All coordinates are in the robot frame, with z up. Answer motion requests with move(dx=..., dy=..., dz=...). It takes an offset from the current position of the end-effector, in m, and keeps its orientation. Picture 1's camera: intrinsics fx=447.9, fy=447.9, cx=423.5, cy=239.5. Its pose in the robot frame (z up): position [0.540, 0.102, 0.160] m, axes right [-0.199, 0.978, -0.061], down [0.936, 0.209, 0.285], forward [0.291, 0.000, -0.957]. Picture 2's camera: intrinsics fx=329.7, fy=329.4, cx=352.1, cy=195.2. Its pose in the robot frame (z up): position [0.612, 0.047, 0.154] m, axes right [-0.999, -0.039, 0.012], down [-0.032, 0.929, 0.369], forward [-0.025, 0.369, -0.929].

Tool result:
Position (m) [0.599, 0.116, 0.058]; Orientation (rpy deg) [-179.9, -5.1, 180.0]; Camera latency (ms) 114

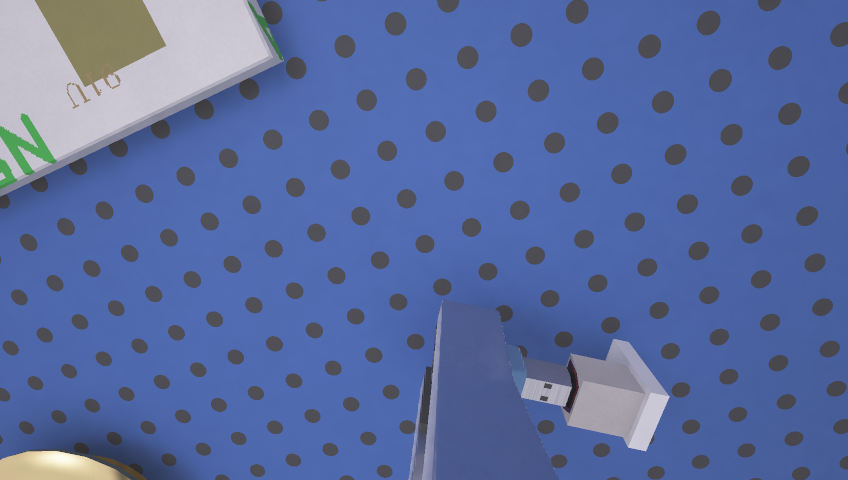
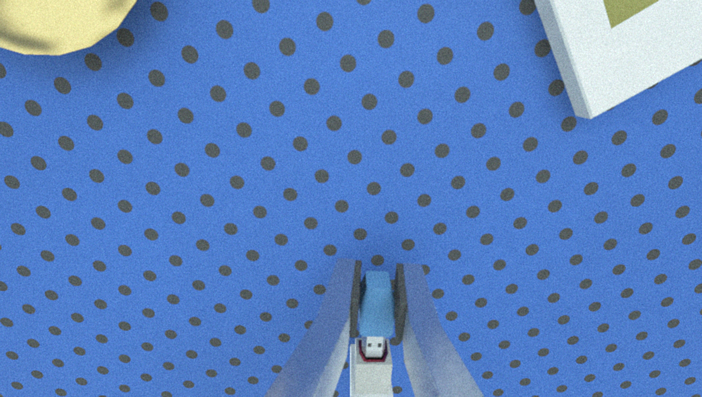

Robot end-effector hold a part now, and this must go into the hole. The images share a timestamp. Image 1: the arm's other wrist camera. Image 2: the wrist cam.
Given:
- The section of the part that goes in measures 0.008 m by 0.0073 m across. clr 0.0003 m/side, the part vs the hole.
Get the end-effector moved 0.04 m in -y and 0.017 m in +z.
move(dx=0.000, dy=-0.040, dz=0.017)
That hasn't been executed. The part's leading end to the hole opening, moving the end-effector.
move(dx=0.000, dy=0.001, dz=0.000)
